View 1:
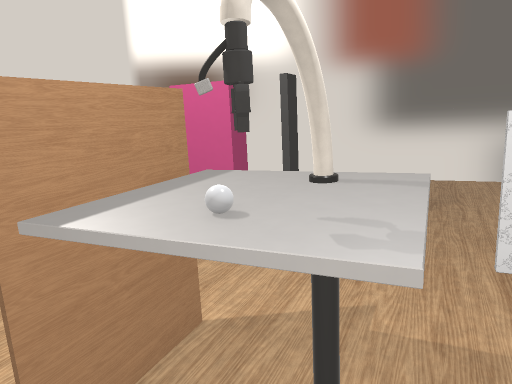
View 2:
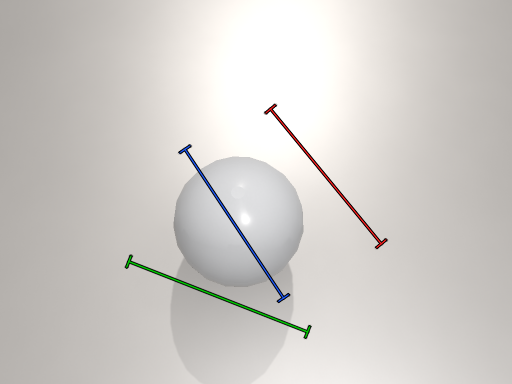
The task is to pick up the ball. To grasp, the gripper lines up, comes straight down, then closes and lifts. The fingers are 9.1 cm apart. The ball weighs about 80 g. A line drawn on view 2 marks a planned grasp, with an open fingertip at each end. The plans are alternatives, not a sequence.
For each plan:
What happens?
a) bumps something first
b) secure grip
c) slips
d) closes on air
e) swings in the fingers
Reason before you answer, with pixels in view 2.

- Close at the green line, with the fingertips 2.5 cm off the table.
Open fingertips: (128, 261) and (307, 331)
Way in: clear.
The fingers overlap it by 2.5 cm from their tips.
They meet a corner or a slope.
That's too steep for friction to hold.
Answer: c

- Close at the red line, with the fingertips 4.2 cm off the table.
Open fingertips: (270, 109) and (381, 243)
Way in: clear.
Between the pads: nothing. They close 0.6 cm to the side of it.
Answer: d
